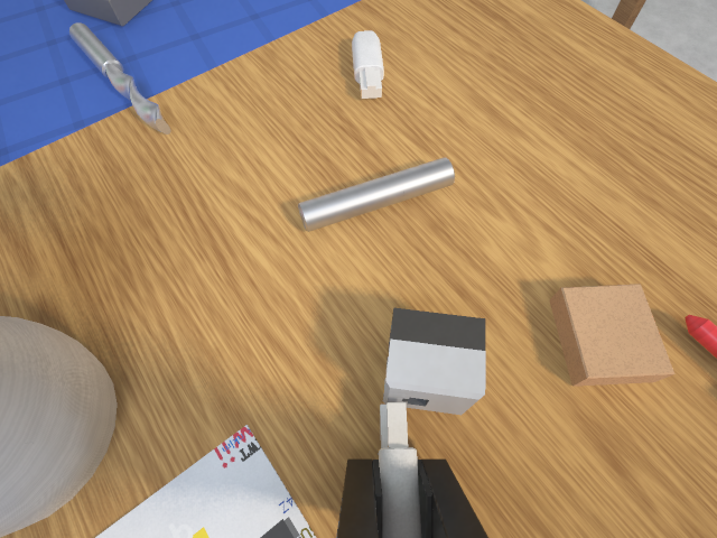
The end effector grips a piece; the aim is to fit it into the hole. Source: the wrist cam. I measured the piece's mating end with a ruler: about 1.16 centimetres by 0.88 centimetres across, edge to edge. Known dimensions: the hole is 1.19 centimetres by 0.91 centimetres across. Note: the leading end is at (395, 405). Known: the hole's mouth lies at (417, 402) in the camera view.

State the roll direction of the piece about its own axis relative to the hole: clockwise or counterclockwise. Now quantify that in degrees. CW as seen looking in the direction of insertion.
Clockwise, 1 degree
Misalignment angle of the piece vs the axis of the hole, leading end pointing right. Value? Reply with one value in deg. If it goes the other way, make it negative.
-8
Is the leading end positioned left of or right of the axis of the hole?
Left
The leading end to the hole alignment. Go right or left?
Right
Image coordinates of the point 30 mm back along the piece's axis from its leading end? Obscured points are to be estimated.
(398, 498)
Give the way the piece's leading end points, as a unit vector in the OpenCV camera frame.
[0.00, -0.88, 0.47]
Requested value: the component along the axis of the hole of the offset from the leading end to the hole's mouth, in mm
2.0 mm
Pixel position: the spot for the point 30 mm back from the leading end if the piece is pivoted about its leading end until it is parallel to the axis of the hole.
(386, 497)
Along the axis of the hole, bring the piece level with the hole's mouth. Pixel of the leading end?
(395, 399)
